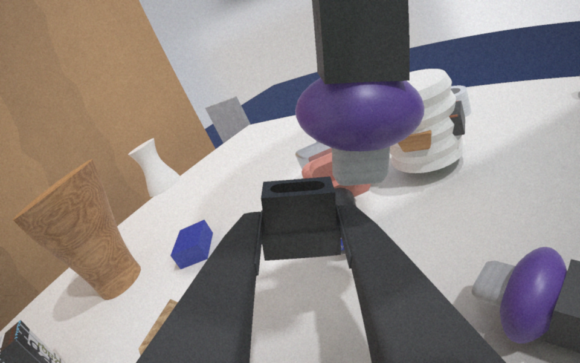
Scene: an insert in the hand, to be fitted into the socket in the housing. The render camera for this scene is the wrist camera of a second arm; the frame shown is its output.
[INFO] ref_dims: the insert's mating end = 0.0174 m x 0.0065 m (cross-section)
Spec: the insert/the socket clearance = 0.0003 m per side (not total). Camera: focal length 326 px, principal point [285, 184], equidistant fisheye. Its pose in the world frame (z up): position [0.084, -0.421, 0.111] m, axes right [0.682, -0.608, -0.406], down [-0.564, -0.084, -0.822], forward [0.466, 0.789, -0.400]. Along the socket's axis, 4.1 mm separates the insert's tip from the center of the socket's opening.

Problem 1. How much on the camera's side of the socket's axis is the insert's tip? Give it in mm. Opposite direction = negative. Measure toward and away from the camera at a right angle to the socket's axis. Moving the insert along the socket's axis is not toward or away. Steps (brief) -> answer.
Tip at [360, 180], socket at [297, 186]
Gap along the axis ≈ 4.1 mm
Pushed straight in, it lands at [360, 192]
Its miss has a component of 7.6 px towards the camera
Scale that way ≈ 1.39 px/mm
Offset = 7.6 / 1.39 = 5.5 mm
Answer: 5.5
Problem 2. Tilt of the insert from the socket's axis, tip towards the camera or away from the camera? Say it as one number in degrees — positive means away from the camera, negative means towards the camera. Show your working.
If it were straight, the insert would be seen about 65° from end-on
It's seen about 62° from end-on
Its tail end leans 65 - 62 = 3° towards the camera, so its tip points away from the camera
Answer: 3
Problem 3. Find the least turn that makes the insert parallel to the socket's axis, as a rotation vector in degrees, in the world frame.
[-2, 2, 1]
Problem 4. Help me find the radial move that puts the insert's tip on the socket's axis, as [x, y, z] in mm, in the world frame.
[-8.8, 17.9, 6.2]
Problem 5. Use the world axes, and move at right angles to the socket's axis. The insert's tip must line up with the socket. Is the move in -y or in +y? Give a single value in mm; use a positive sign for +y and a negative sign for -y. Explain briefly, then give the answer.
Move right ≈ -20.2 mm, along [0.63, -0.70, -0.32]
Move away from the camera ≈ 5.4 mm, along [0.73, 0.68, -0.05]
y: -20.2 × -0.7 + 5.4 × 0.68 = 17.8 mm
Answer: 17.8
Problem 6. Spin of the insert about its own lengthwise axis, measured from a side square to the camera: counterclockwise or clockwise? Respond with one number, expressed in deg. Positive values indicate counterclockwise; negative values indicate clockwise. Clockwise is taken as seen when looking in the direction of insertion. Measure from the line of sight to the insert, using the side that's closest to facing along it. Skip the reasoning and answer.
13
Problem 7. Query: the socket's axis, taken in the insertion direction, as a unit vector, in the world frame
[-0.25, 0.20, -0.95]
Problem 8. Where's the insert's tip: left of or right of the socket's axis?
right
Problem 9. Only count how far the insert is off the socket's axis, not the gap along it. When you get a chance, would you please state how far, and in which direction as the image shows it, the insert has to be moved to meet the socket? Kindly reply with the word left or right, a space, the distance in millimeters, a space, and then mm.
left 20.2 mm
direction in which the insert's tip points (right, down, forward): [0.09, 0.88, 0.47]
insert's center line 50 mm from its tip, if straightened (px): [355, 9]
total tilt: 3 degrees
